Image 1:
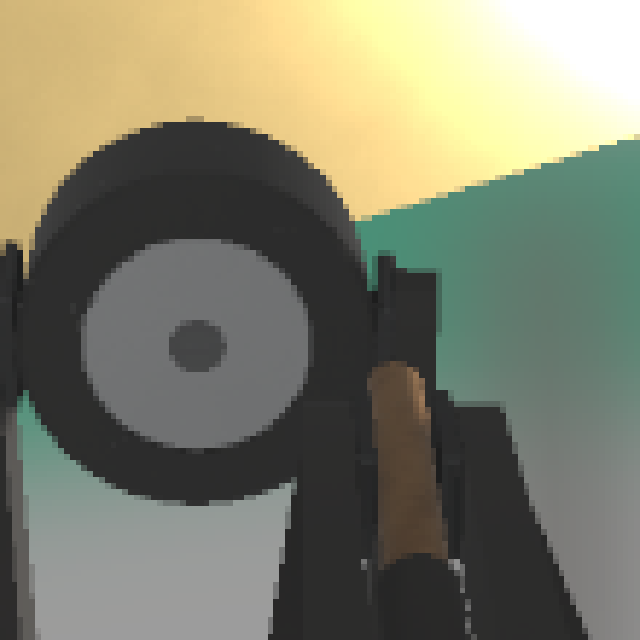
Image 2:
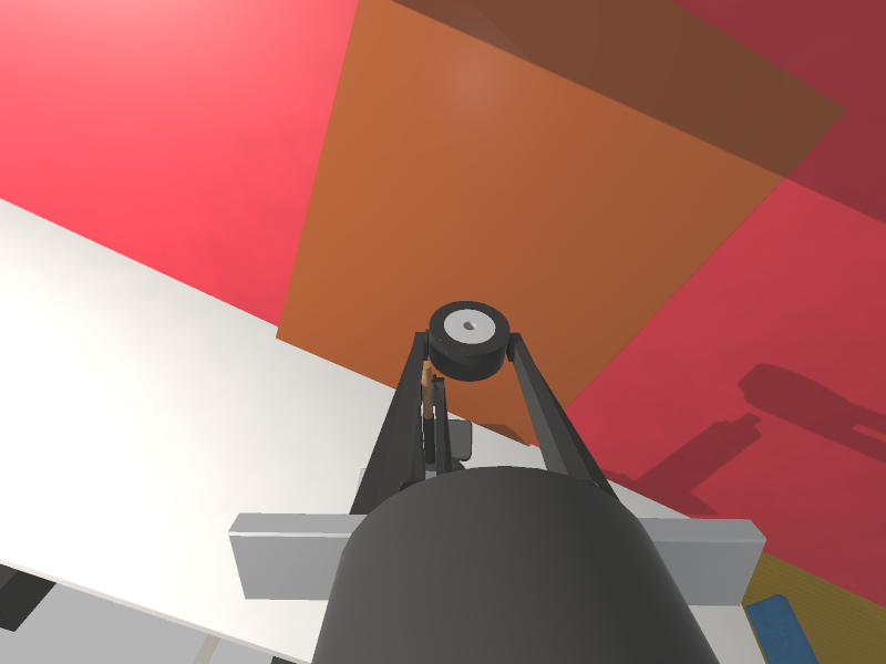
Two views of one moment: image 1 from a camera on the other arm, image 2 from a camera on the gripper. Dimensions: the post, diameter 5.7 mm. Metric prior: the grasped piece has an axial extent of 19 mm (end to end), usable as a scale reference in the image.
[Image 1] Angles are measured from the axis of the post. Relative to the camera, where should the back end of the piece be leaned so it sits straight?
Away from the camera

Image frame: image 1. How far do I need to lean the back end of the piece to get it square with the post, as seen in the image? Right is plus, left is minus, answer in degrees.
2°

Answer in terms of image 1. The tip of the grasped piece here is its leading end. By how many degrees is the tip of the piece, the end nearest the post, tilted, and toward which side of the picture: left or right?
2° to the right

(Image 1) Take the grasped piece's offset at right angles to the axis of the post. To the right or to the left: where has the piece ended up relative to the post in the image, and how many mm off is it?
To the left, 20.5 mm

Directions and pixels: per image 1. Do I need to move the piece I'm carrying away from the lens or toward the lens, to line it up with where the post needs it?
I need to move it away from the lens.

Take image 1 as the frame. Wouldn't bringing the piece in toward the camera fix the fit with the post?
No

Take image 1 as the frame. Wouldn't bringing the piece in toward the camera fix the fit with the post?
No
